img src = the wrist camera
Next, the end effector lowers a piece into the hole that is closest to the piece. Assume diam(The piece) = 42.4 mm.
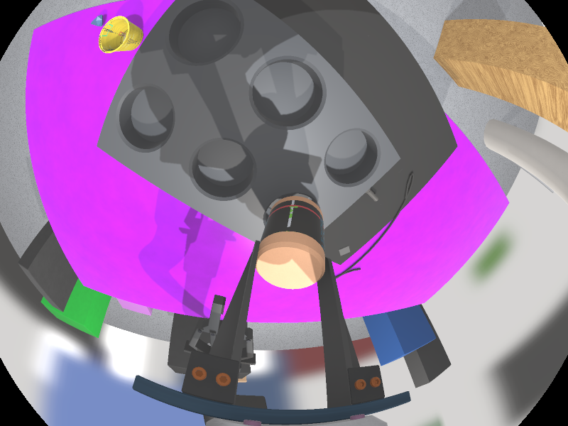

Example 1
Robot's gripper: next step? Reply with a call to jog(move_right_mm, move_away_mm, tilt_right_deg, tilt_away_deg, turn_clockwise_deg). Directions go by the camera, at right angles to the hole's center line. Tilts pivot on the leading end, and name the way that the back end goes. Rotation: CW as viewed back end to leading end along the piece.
jog(-2.7, 3.5, 14, 7, 0)
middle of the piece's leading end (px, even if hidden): [296, 218]
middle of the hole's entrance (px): [292, 217]
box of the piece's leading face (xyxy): [272, 197, 320, 236]
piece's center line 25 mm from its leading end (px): [293, 239]
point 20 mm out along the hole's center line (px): [297, 234]
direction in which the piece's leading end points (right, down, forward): [0.13, -0.54, 0.83]
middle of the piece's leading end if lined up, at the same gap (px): [293, 222]
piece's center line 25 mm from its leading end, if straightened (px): [303, 240]
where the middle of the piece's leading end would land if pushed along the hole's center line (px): [294, 213]
